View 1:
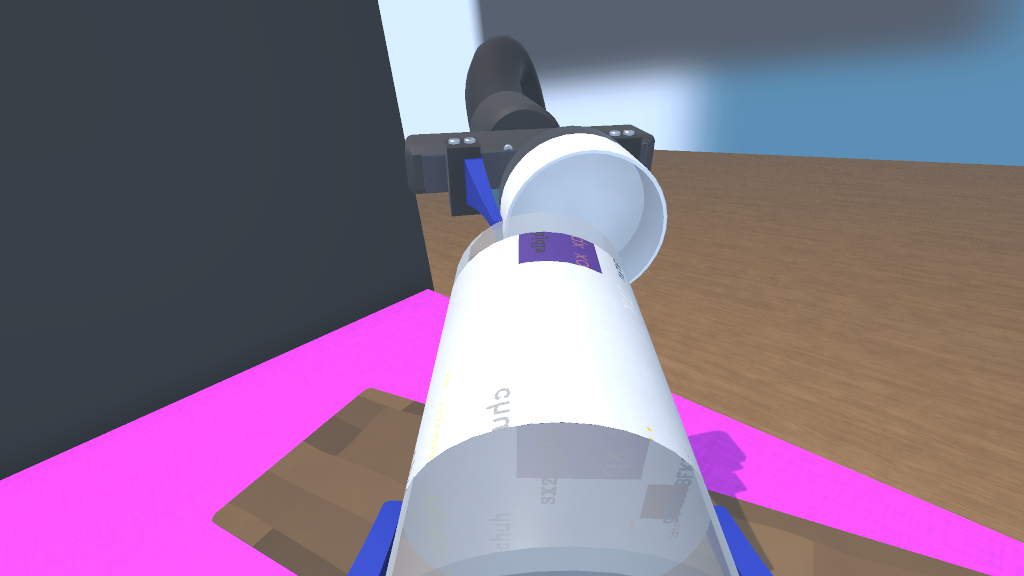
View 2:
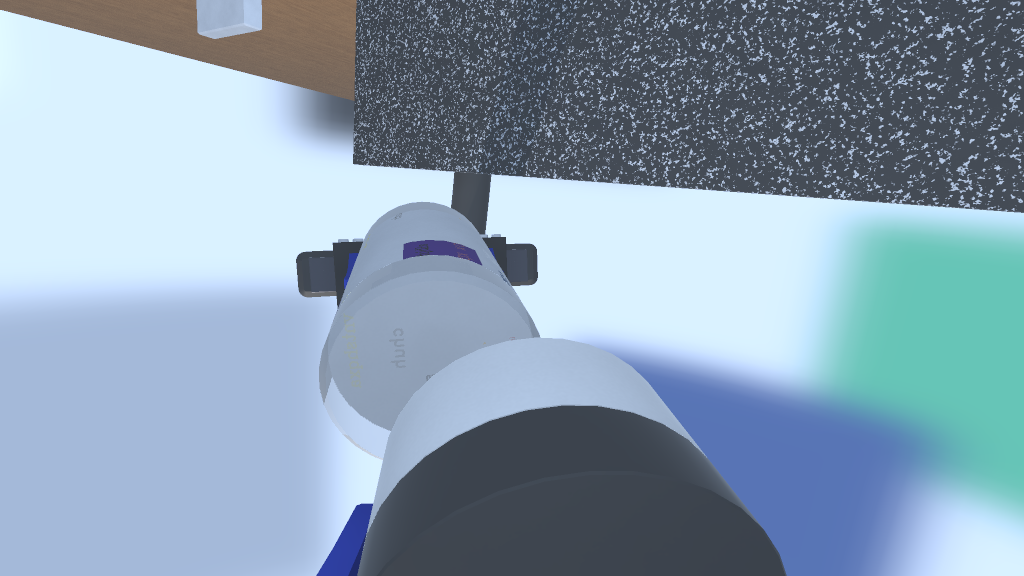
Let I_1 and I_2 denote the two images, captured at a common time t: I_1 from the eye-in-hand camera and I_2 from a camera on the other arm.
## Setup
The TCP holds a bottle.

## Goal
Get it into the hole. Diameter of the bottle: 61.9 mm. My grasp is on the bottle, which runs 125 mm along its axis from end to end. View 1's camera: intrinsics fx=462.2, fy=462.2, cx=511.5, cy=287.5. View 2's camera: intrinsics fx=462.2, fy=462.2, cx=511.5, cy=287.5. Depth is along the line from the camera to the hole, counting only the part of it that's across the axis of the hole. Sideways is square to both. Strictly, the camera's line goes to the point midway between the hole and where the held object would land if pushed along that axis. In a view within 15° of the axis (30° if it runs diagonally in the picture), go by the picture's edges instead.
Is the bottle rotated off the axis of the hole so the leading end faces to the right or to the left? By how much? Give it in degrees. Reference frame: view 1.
Right, 5°
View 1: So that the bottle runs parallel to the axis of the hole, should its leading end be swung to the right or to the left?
Left
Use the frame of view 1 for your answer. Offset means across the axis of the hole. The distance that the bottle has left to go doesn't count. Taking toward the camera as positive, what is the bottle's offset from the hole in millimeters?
-1.3 mm
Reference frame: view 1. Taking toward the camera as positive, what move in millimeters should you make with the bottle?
1.3 mm
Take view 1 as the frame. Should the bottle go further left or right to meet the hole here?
right
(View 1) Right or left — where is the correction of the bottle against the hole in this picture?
Right
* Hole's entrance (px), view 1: [585, 232]
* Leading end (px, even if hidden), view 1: [539, 288]
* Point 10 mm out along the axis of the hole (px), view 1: [591, 242]
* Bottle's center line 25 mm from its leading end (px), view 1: [542, 330]
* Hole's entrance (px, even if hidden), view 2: [531, 469]
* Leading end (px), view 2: [437, 380]
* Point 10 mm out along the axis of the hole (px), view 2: [525, 442]
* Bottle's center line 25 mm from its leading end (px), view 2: [433, 340]
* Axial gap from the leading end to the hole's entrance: 26.4 mm
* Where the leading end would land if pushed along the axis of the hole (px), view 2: [433, 439]
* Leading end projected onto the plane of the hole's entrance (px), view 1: [531, 255]
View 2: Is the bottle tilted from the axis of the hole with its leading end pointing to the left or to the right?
Right
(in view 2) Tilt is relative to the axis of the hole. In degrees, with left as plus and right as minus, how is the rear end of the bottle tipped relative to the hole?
+5°
